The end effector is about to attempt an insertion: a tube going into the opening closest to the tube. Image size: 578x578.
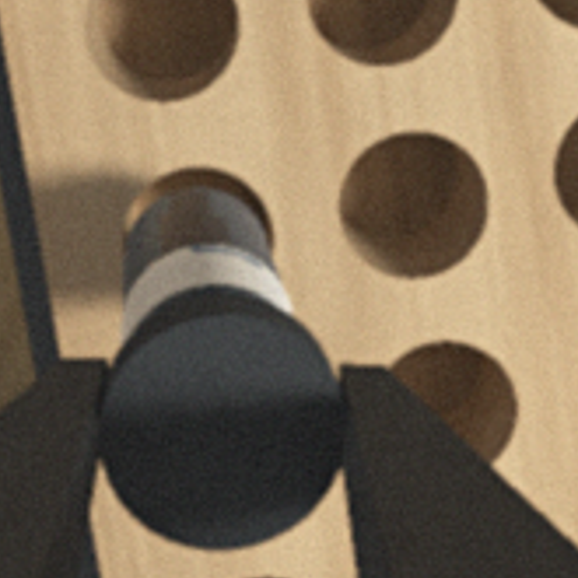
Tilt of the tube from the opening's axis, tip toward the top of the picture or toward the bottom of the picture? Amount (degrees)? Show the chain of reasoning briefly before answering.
Tip at (195, 255)
30 mm back along its center line: (210, 347)
If it were straight, that would be at (193, 335)
The difference has a component of 12.4 px toward the bottom of the picture
At about 9.82 px/mm, that's 12.4 / 9.82 = 1.3 mm
Its back end leans asin(1.3 / 30) = 2° that way, so its tip points toward the top of the picture
Final answer: Up, 2 degrees

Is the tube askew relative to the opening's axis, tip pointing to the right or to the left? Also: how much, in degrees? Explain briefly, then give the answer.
Tip at (195, 255)
30 mm back along its center line: (210, 347)
If it were straight, that would be at (193, 335)
The difference has a component of 16.7 px to the right
At about 10.15 px/mm, that's 16.7 / 10.15 = 1.6 mm
Its back end leans asin(1.6 / 30) = 3° that way, so its tip points to the left
Final answer: Left, 3 degrees
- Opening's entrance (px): (198, 241)
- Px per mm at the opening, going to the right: 7.6
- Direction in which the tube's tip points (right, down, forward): [-0.09, -0.16, 0.98]
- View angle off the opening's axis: 14 degrees
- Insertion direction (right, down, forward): [-0.03, -0.12, 0.99]

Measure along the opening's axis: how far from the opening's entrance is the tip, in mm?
Unclear when looking along the axis: roughly 0 to 16 mm. A look from the side would settle it.
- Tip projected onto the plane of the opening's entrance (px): (196, 231)
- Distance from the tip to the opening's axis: 1.3 mm
